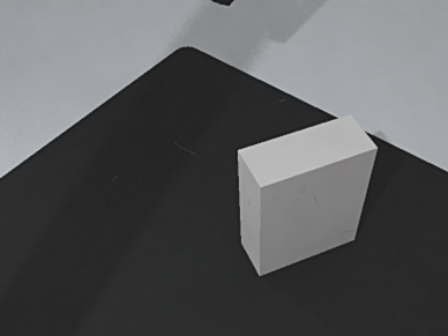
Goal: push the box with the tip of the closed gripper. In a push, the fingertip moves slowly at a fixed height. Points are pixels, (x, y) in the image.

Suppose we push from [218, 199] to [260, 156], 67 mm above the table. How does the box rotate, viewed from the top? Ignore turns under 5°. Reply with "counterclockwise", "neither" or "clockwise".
clockwise
